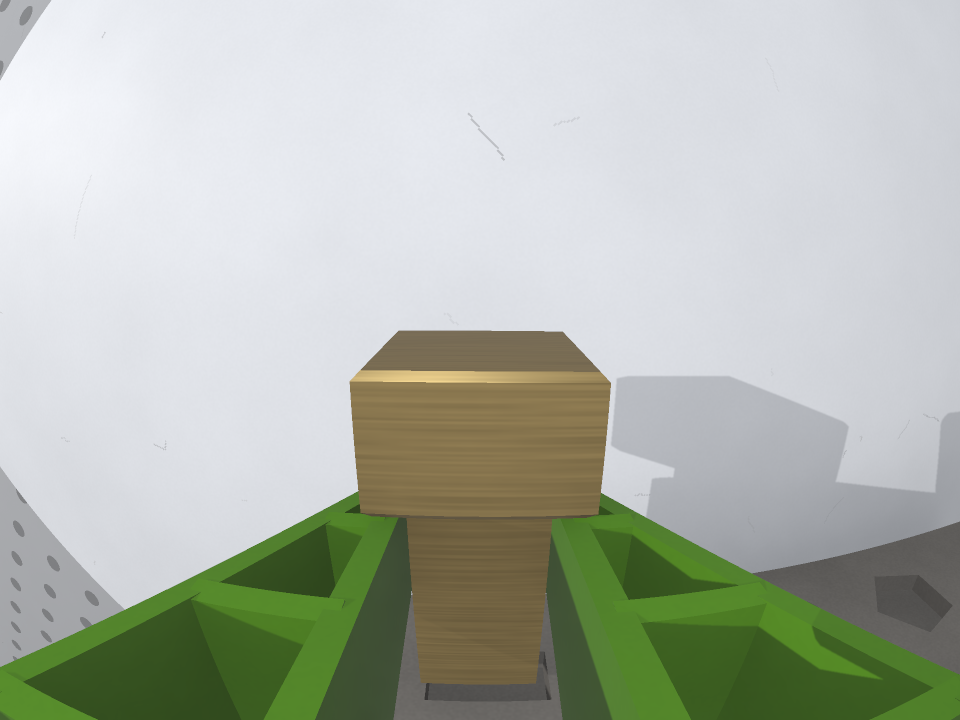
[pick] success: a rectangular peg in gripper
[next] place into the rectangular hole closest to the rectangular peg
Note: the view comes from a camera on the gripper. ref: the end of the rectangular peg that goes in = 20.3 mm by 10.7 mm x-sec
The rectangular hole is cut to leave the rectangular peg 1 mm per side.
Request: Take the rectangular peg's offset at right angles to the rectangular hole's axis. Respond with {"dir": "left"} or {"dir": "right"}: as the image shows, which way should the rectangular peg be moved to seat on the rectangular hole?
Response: {"dir": "right"}
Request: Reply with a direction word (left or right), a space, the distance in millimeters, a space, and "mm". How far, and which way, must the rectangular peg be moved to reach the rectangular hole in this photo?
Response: right 2 mm
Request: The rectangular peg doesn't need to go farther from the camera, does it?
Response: No, it doesn't.
